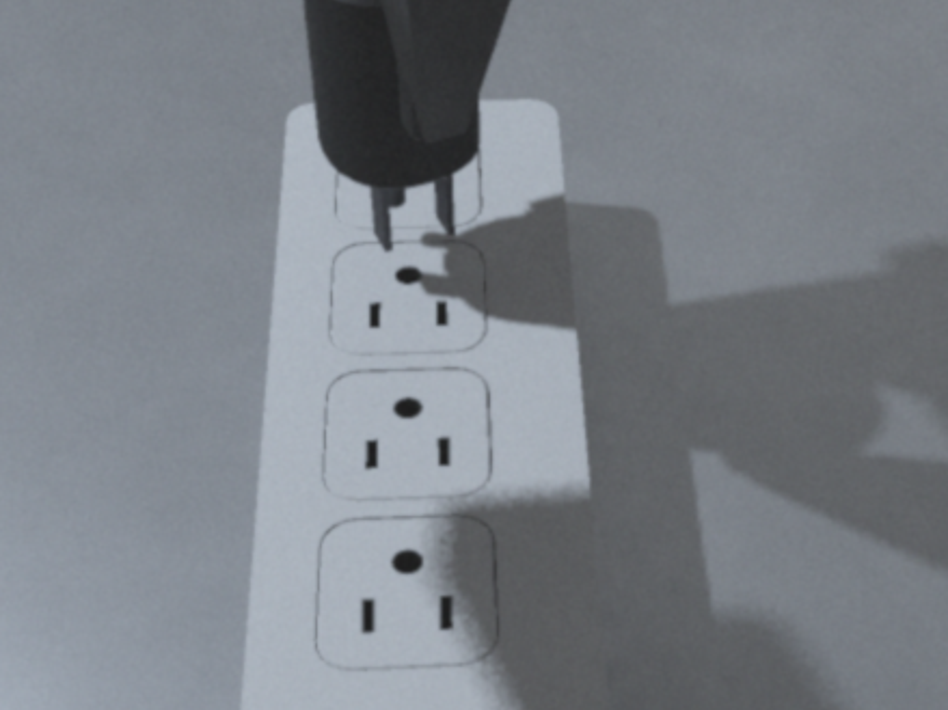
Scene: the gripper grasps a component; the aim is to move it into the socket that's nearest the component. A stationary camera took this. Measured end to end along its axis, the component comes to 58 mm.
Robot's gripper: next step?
Swing the component's top 2° closer to the camera, pivoting on its lower end. Twist it 21° clockwise, as seen from its top. Move the component 12.4 mm closer to the camera. Then slide it straight in.
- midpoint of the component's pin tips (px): (405, 219)
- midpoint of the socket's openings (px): (408, 295)
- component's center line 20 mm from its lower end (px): (399, 134)
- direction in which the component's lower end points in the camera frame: [-0.04, 0.69, 0.72]
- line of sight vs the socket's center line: 47°
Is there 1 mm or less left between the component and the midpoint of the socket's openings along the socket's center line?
no
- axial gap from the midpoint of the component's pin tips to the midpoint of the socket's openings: 8.5 mm
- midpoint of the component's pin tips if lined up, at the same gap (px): (406, 262)
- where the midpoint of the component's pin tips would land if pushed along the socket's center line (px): (407, 252)
